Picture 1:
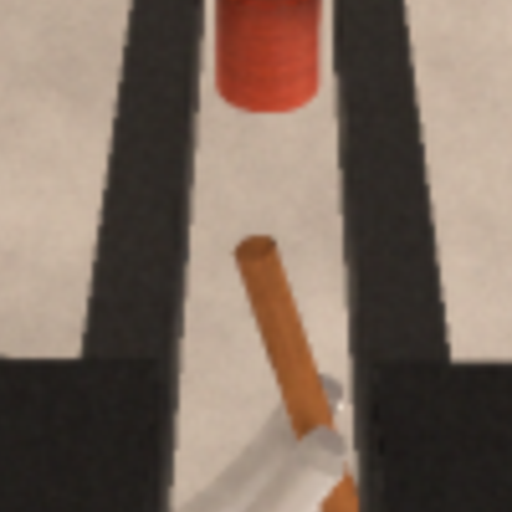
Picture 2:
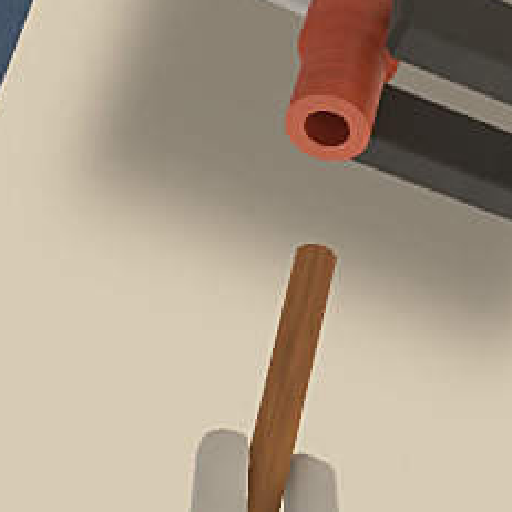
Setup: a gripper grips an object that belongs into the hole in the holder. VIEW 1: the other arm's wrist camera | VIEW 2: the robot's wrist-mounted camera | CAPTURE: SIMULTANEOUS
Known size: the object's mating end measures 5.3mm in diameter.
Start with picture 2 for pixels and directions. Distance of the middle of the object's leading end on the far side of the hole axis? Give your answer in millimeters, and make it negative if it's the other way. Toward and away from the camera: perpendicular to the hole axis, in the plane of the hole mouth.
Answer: -1

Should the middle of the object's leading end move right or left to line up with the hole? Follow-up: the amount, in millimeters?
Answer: left, 3 mm

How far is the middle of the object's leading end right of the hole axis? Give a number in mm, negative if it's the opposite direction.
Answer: 3

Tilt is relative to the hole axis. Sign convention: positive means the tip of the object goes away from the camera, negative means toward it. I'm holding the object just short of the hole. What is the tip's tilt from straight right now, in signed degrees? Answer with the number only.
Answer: -16

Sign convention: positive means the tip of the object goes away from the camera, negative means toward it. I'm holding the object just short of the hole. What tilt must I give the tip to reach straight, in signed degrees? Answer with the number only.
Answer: 16
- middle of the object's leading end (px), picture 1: (253, 244)
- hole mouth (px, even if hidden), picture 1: (267, 82)
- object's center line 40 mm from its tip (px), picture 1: (336, 494)
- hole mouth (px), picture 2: (327, 129)
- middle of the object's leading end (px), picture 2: (317, 250)
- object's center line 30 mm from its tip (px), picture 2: (265, 478)
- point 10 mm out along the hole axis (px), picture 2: (312, 182)
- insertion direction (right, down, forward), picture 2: [0.22, -0.84, 0.49]
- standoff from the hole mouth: 22 mm
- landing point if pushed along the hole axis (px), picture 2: (349, 129)
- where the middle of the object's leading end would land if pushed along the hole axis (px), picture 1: (253, 96)
